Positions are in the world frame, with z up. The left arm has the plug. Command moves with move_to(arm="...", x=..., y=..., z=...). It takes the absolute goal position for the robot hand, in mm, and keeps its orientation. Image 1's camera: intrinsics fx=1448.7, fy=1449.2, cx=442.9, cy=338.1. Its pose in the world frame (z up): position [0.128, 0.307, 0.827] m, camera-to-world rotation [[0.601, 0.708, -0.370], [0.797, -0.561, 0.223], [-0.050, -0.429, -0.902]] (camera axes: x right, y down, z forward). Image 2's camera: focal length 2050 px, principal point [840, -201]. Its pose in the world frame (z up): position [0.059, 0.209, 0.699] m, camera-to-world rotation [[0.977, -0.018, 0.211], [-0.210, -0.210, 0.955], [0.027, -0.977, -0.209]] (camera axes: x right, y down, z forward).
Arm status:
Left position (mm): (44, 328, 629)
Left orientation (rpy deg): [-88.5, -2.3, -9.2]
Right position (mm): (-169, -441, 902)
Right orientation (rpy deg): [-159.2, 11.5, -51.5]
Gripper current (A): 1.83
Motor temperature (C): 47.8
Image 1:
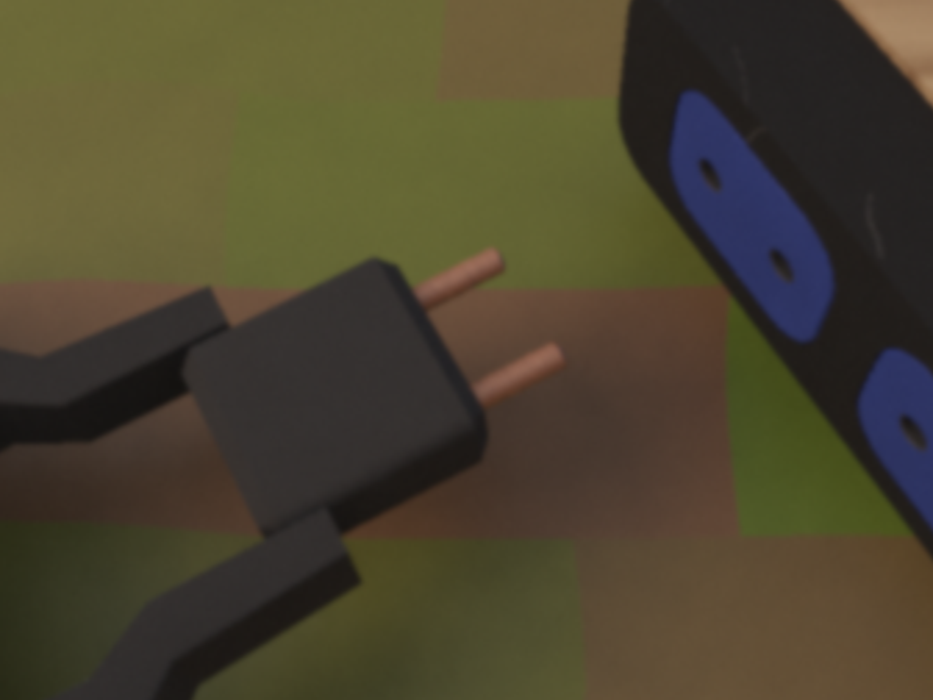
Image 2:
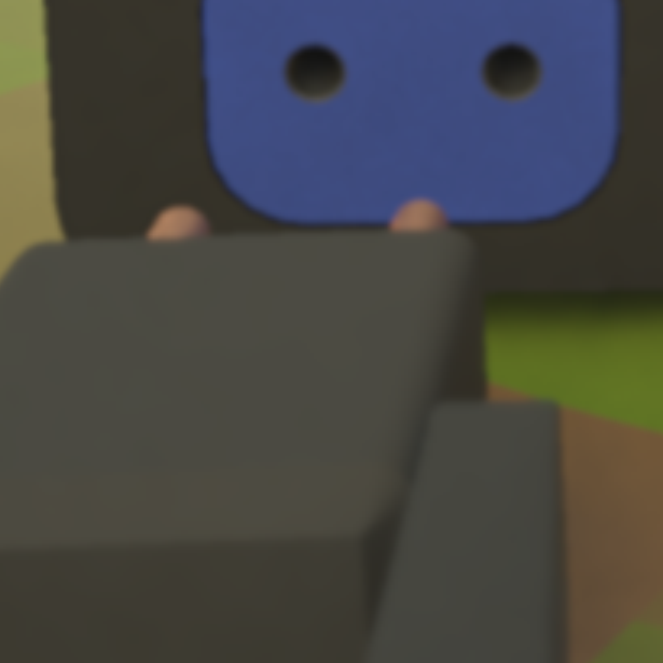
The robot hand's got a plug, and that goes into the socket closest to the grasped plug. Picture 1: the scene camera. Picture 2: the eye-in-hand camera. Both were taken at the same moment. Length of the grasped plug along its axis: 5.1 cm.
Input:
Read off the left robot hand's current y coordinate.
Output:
328 mm
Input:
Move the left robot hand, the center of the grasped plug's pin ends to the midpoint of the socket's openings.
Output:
move_to(arm="left", x=53, y=363, z=629)
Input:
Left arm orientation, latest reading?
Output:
[-88.5, -2.3, -9.2]
